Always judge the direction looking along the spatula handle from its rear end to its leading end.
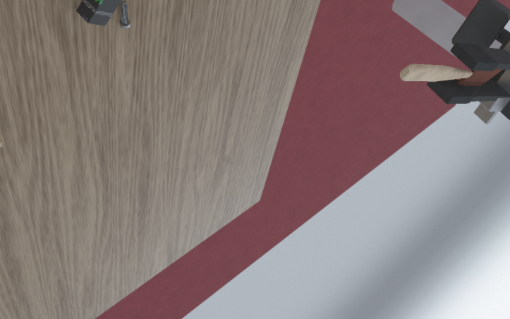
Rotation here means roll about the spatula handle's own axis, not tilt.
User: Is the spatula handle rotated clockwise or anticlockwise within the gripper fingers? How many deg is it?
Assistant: Anticlockwise, 17 degrees
